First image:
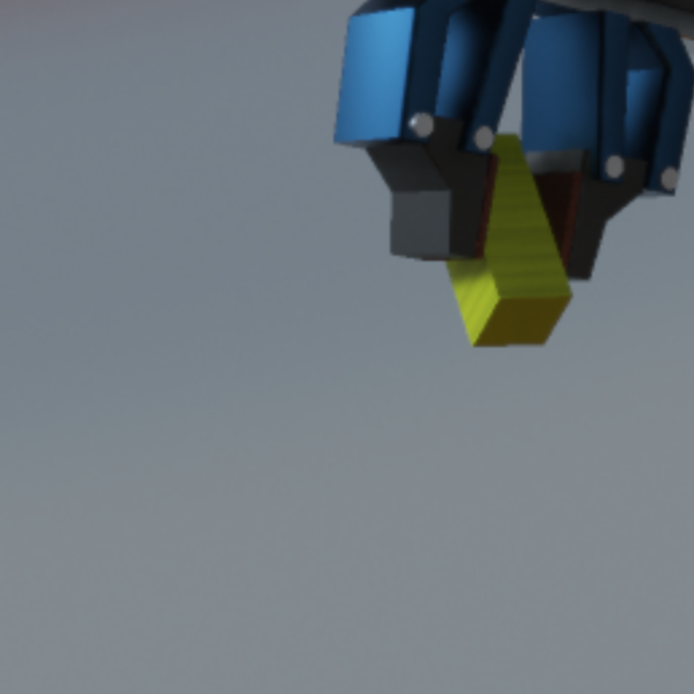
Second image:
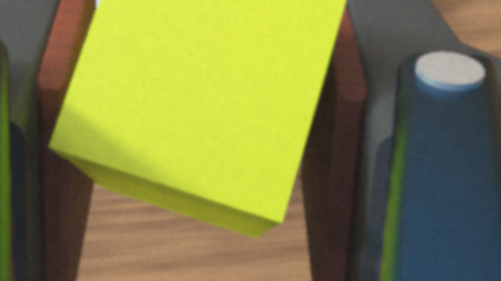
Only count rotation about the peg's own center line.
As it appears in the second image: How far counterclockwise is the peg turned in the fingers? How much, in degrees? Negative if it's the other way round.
-15
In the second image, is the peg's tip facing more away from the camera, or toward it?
Away
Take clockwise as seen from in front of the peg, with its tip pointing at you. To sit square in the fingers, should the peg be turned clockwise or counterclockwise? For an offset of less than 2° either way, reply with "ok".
Clockwise
